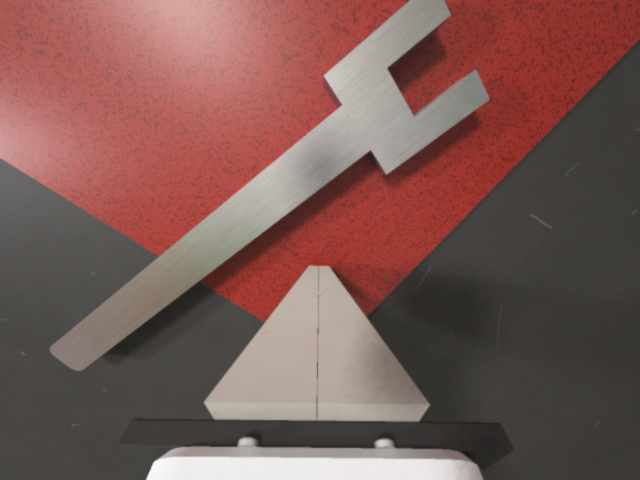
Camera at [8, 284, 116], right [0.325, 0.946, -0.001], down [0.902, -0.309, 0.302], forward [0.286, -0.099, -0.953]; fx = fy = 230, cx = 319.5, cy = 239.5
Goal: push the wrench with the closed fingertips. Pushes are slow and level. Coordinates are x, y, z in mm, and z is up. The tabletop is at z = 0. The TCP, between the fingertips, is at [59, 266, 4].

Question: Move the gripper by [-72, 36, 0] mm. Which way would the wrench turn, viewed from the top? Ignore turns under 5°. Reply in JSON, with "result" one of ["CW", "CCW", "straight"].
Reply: {"result": "CCW"}

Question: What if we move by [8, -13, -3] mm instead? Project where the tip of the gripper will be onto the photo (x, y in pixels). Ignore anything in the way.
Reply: [301, 290]

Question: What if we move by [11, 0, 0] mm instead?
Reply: [325, 291]
